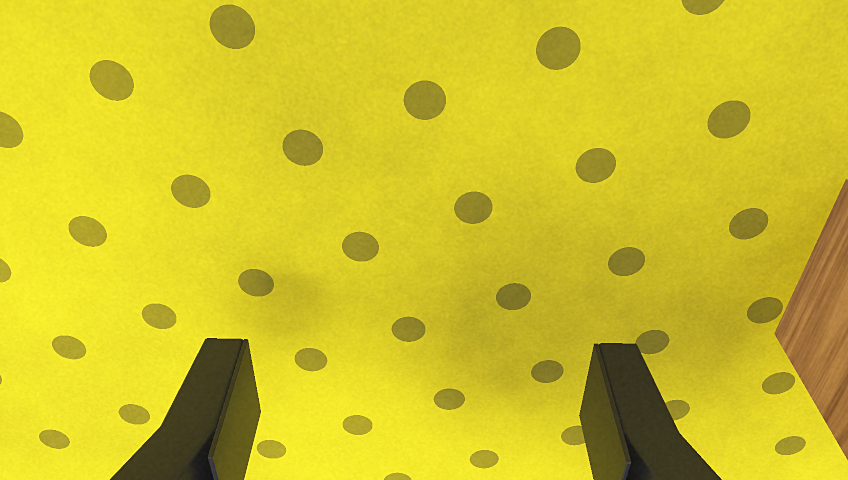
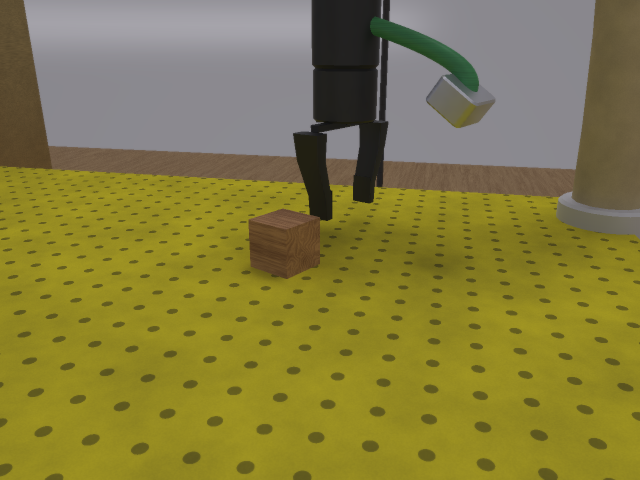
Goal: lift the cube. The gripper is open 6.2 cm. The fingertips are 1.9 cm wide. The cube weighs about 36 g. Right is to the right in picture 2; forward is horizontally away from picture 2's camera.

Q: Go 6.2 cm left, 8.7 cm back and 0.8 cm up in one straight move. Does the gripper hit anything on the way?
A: Yes
